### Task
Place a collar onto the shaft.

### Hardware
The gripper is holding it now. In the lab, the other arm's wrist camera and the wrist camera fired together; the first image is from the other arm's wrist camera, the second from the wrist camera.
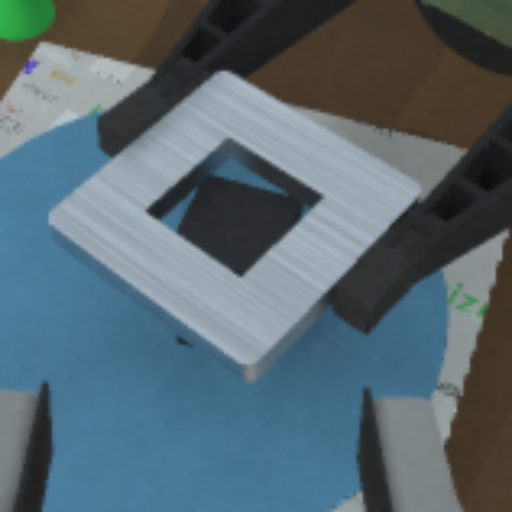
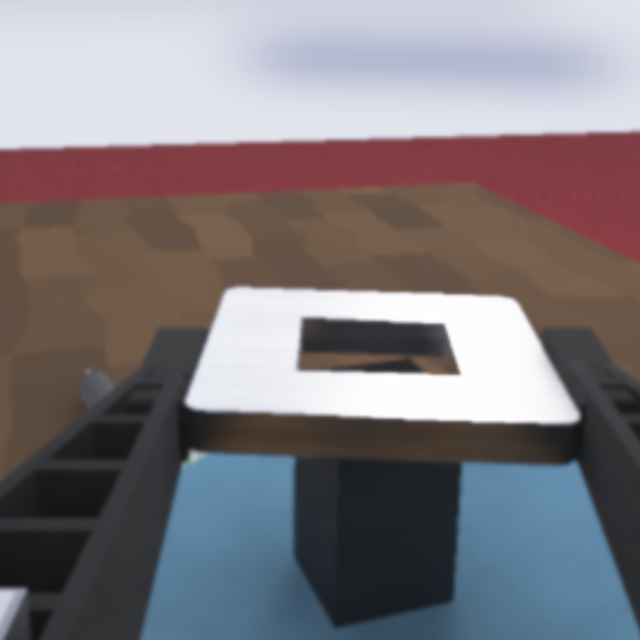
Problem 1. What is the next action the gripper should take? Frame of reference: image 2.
Turn the collar 21° counterclockwise, as seen from its rear end. Then guide it straight on.
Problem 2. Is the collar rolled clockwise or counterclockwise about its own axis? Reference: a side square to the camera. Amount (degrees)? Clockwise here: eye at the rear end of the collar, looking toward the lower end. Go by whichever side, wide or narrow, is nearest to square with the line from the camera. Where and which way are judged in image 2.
counterclockwise, 3°
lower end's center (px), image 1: (236, 224)
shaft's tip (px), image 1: (235, 224)
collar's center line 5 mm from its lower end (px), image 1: (235, 211)
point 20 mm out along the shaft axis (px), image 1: (233, 172)
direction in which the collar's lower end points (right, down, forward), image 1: [0.05, 0.71, 0.70]
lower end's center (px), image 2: (374, 383)
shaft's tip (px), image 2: (377, 389)
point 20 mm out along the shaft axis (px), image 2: (380, 290)
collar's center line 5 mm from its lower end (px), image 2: (375, 358)
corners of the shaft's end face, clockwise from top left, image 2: (294, 372), (409, 358), (466, 406), (339, 425)
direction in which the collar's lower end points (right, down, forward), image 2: [-0.04, 0.96, 0.27]
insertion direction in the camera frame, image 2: [-0.02, 0.96, 0.28]
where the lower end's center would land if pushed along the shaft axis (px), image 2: (374, 387)
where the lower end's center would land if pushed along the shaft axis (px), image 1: (236, 227)
